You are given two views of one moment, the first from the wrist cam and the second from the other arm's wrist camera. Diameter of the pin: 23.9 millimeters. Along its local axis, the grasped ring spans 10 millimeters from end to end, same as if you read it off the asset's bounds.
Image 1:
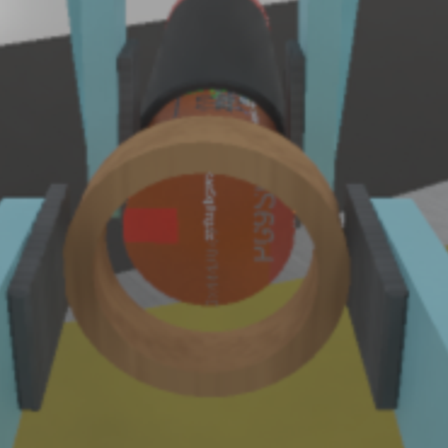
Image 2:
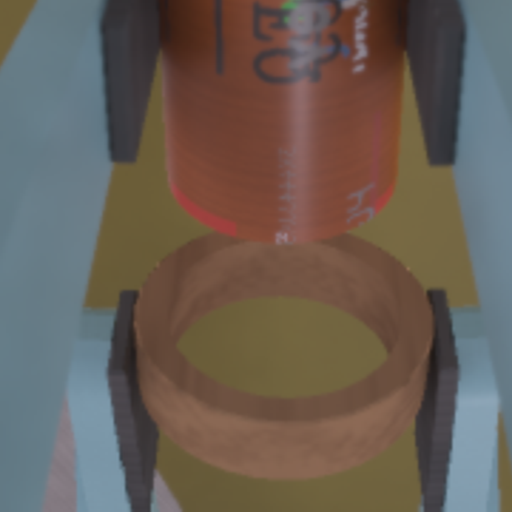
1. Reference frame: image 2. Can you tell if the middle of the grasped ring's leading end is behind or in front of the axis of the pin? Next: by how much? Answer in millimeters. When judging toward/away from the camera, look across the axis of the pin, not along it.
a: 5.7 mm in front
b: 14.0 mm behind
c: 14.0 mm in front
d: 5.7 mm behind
a
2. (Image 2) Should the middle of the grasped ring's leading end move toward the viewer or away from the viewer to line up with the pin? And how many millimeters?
away, 5.7 mm
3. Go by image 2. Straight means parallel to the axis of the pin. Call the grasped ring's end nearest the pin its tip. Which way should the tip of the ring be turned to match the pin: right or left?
Left
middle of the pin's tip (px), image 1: [209, 230]
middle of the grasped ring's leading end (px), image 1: [209, 242]
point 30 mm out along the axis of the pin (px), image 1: [204, 341]
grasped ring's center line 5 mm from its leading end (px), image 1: [207, 260]
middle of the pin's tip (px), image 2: [282, 169]
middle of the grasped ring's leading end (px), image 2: [284, 312]
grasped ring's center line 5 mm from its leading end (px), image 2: [283, 343]
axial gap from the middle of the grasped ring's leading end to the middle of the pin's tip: 15.9 mm
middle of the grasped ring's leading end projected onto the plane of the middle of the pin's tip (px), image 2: [285, 203]
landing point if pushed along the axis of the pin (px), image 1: [211, 193]
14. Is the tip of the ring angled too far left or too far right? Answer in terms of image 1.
Too far right
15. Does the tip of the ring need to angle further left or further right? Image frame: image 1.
Further left
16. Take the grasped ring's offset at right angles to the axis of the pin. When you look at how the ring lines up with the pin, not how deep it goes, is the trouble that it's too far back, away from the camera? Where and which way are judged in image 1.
No
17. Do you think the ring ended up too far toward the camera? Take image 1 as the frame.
Yes
